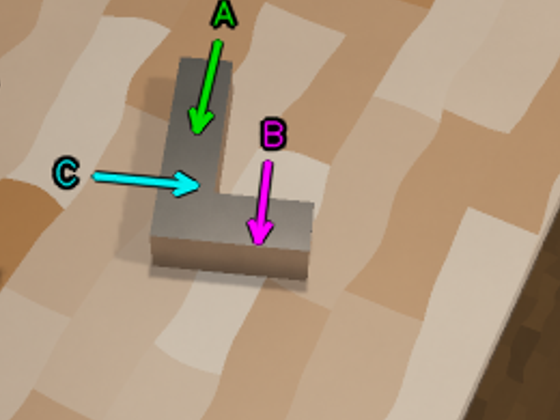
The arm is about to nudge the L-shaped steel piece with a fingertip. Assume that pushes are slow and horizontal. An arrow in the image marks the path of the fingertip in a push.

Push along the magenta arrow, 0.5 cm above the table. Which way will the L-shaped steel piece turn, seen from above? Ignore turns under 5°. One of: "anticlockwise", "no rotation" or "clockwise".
clockwise
